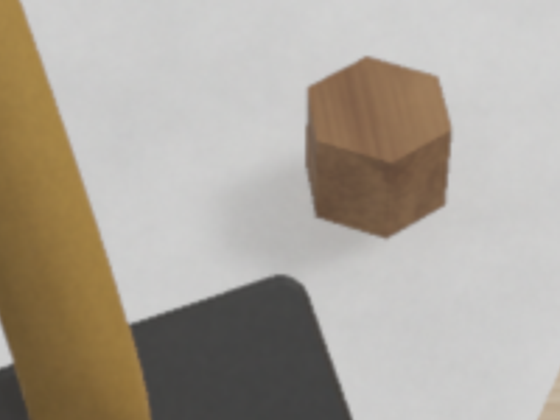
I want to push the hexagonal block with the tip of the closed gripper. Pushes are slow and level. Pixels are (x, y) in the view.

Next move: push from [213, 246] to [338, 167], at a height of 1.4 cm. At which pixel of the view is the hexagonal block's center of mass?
[376, 146]

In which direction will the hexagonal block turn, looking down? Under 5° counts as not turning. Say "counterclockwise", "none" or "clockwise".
none
